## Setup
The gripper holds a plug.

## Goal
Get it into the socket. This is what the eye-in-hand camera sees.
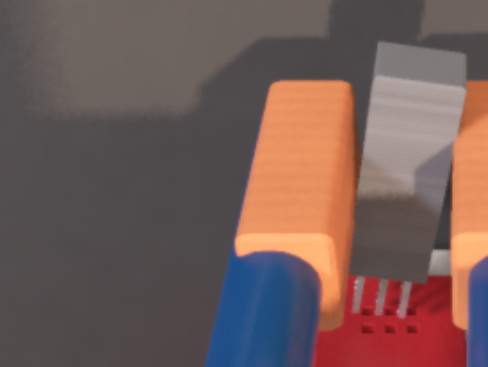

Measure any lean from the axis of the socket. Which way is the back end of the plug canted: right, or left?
It's canted right.

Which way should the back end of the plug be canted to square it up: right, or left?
It should be canted left.

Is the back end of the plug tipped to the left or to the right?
right

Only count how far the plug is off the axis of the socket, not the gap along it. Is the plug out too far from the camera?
No

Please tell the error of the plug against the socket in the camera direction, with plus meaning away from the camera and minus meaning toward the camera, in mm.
-0.8 mm

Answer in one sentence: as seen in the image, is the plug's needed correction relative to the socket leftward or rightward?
Its needed correction is rightward.

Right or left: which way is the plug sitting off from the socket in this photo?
left

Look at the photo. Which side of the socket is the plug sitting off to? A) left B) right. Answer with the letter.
A
